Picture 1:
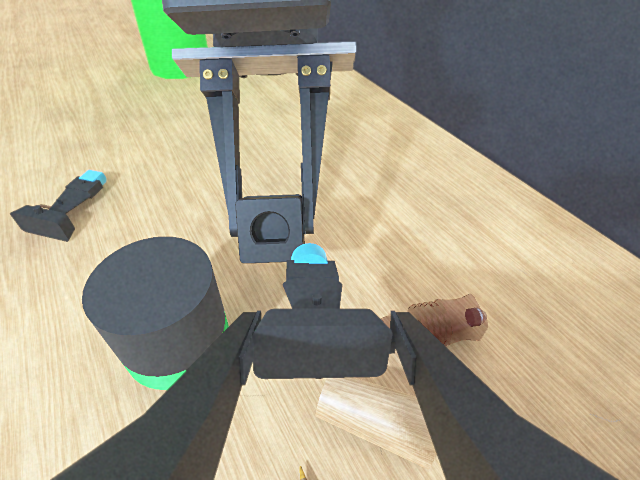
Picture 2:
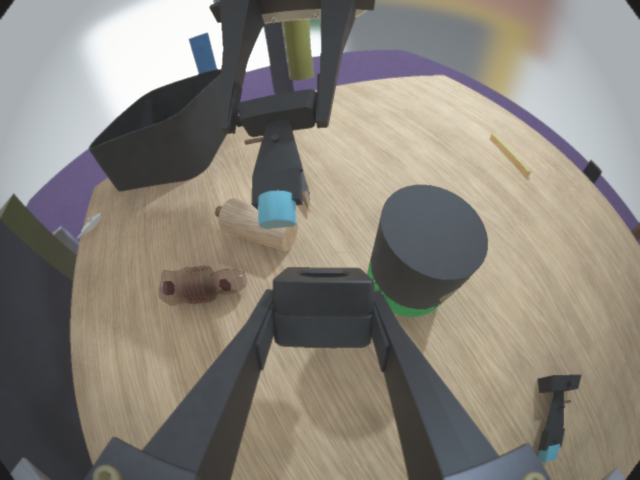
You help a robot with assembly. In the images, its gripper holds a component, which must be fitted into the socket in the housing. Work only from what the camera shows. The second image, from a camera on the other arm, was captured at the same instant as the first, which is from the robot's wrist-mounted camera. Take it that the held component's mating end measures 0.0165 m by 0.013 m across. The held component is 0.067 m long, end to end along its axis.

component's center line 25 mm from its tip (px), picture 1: (312, 285)
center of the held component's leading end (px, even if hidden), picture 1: (308, 258)
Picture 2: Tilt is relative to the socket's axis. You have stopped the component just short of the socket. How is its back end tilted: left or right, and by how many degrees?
Left, 3.0°
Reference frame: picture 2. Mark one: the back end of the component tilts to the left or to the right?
left
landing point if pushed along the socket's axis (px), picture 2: (277, 268)
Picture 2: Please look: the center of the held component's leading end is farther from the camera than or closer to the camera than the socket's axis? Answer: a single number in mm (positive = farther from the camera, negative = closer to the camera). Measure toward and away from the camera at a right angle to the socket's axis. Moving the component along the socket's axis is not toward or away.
+12.7
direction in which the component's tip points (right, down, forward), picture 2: [0.06, 0.98, -0.20]
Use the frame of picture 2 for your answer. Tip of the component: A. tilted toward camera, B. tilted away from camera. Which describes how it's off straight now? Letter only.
A
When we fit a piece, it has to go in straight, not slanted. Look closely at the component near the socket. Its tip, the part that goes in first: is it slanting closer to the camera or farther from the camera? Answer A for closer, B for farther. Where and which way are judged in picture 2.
A
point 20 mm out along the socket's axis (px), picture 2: (324, 220)
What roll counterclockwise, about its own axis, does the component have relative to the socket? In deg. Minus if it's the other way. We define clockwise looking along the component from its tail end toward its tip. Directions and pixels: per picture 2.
-4.9
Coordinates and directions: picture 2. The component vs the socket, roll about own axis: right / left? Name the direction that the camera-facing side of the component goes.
left
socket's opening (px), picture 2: (323, 273)
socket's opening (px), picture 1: (269, 231)
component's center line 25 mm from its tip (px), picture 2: (277, 173)
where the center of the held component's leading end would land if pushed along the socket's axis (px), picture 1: (309, 250)
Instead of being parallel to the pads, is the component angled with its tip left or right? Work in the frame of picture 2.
right
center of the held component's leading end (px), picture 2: (277, 225)
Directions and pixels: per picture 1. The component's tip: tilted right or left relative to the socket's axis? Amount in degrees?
4.8 degrees left
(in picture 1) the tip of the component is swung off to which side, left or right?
left
